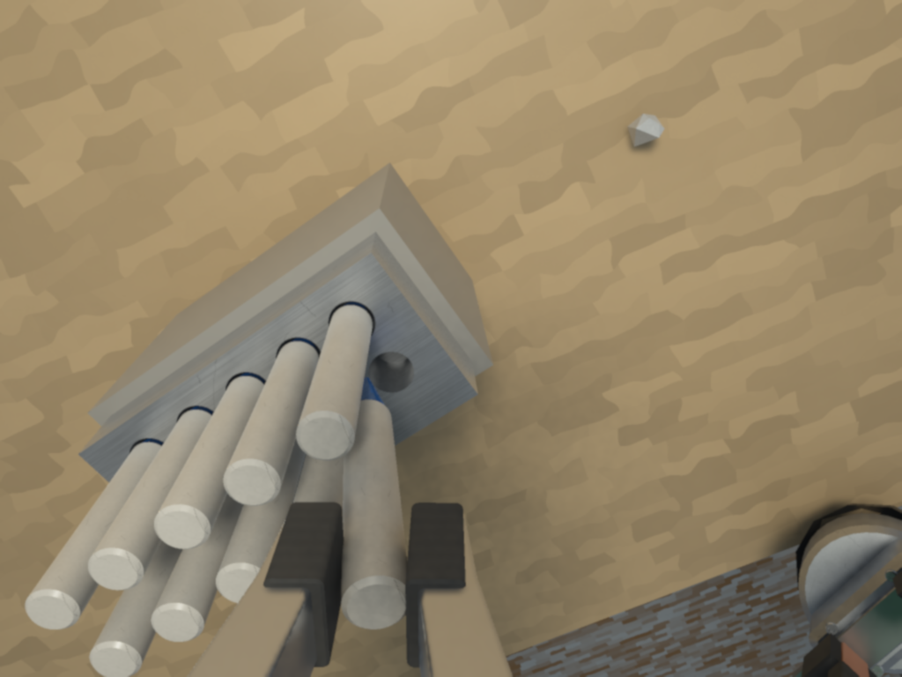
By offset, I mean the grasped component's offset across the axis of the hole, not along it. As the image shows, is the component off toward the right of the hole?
No
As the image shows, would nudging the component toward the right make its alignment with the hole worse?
No
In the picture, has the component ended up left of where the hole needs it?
Yes
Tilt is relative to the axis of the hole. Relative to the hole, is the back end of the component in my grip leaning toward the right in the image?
Yes
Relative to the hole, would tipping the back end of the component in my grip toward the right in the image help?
No
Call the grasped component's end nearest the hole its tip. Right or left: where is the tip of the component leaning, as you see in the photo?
left
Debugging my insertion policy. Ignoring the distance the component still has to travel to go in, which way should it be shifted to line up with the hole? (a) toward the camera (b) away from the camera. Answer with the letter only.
b
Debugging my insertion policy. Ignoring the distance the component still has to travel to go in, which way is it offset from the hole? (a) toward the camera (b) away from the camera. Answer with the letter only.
a
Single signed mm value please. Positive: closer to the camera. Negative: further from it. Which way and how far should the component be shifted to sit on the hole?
-2.0
